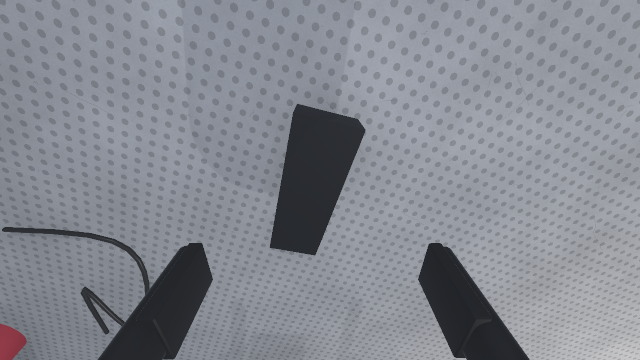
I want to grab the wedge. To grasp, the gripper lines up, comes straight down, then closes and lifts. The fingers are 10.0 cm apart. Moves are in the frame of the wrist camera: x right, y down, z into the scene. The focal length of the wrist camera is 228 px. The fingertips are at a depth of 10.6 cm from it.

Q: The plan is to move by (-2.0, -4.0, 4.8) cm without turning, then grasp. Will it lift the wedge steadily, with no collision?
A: Yes.

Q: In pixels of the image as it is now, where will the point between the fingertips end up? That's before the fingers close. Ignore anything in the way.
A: (287, 177)

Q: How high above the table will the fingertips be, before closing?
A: 0.9 cm
